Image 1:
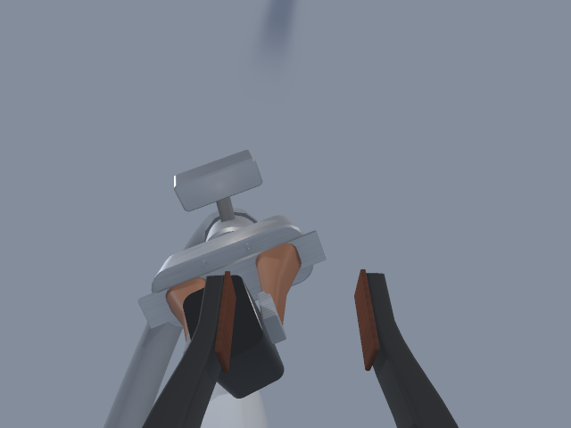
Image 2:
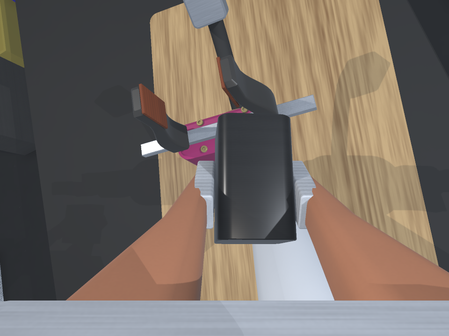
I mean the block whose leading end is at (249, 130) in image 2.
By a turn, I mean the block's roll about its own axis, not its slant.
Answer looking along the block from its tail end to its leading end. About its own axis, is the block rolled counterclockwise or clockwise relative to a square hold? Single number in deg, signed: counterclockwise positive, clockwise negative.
-4
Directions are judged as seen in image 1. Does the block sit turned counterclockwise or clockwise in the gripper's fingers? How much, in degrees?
4° counterclockwise
